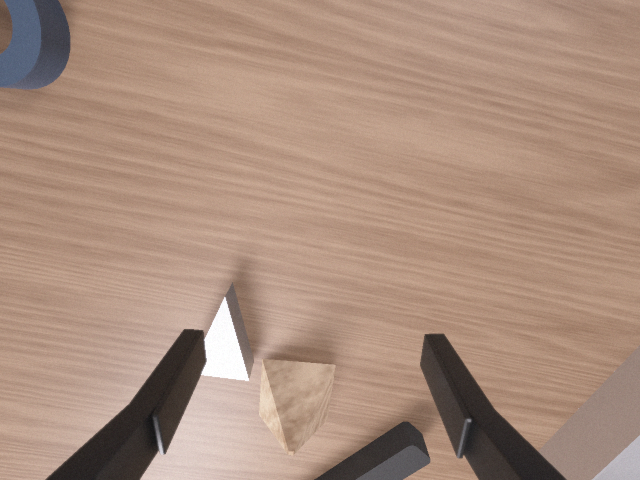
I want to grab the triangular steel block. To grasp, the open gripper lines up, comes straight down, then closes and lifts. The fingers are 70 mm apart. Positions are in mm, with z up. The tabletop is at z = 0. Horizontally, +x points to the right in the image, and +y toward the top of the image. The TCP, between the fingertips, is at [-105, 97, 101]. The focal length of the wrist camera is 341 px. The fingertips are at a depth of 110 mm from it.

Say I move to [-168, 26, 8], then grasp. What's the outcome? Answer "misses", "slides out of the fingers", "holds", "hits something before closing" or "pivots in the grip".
holds

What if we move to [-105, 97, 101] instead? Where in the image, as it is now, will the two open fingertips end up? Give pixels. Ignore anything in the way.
[206, 345] and [422, 349]

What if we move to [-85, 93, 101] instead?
[269, 354] and [482, 358]

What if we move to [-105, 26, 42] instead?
[253, 384] and [379, 386]
